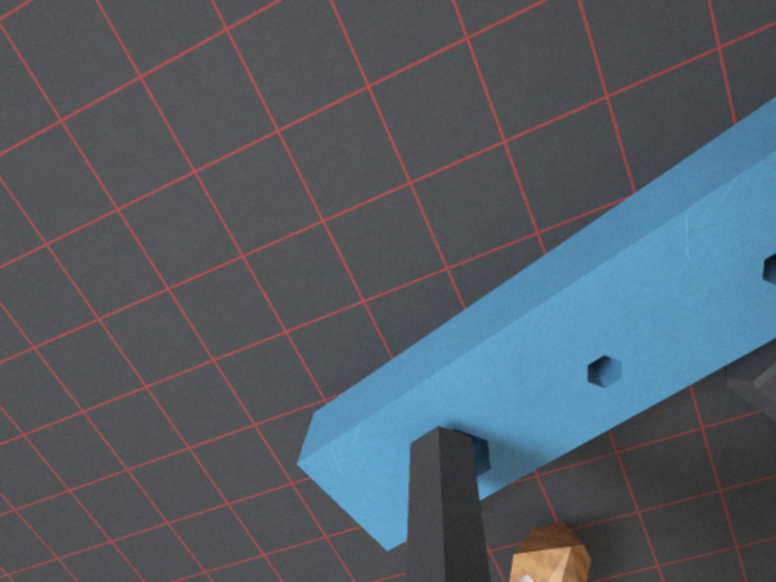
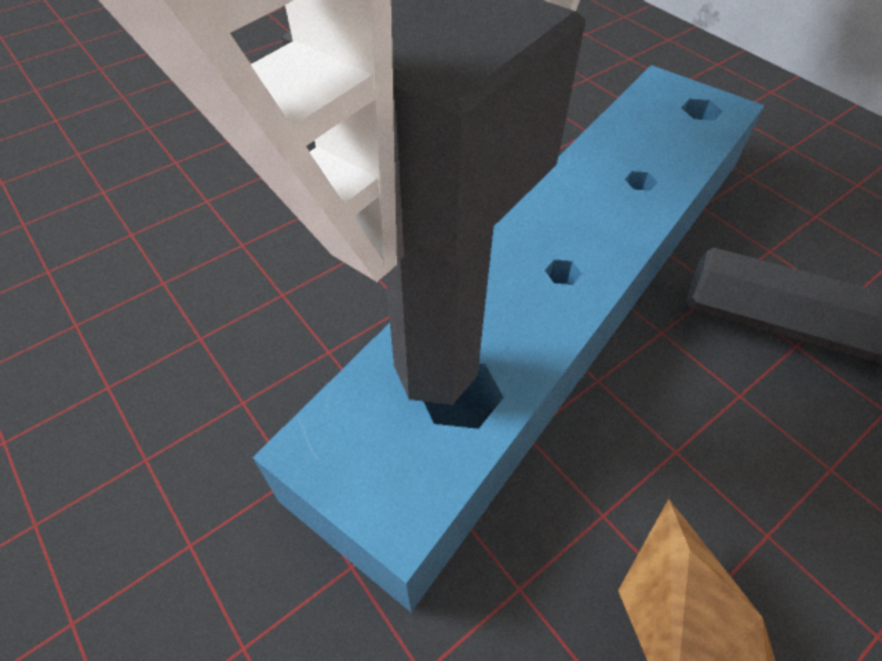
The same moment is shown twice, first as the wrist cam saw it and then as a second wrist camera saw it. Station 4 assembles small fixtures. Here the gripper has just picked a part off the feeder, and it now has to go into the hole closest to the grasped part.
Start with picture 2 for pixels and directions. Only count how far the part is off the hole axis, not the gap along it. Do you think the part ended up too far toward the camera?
No
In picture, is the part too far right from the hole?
No
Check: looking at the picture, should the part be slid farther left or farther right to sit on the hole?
Farther right
